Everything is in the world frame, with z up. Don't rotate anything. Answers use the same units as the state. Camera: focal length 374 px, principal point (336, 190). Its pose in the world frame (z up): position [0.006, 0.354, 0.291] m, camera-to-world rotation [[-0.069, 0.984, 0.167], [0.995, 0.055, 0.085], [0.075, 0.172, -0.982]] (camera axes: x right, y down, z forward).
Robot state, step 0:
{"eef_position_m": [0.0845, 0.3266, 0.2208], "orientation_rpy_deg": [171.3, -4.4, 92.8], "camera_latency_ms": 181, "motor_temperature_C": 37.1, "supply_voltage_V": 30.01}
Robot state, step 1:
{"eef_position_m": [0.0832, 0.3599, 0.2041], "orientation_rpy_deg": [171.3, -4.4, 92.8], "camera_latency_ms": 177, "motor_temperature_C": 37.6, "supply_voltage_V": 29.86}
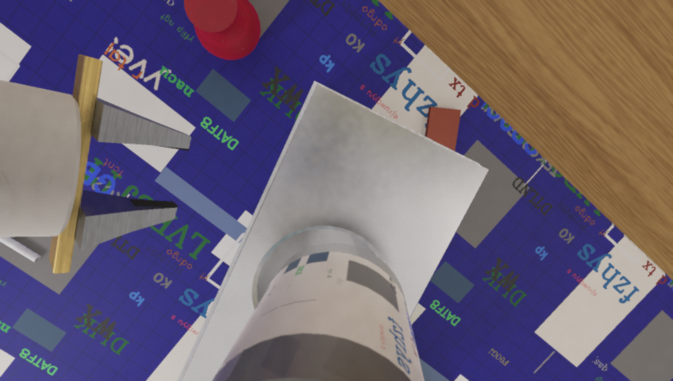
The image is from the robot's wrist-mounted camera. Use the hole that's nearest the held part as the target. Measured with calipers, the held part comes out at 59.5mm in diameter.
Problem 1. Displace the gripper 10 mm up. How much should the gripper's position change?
[0.0000, 0.0000, 0.0100]
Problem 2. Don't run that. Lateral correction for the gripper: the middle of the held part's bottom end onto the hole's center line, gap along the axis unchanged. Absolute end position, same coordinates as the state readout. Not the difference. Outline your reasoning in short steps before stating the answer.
Now at [0.0832, 0.3599, 0.2041]
Move by [0.0008, -0.0053, 0.0000]
x: 0.0832 + 0.0008 = 0.0840
y: 0.3599 - 0.0053 = 0.3546
z: 0.2041 + 0.0000 = 0.2041
Final answer: [0.0840, 0.3546, 0.2041]
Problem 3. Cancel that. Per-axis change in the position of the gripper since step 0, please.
[-0.0013, 0.0333, -0.0167]
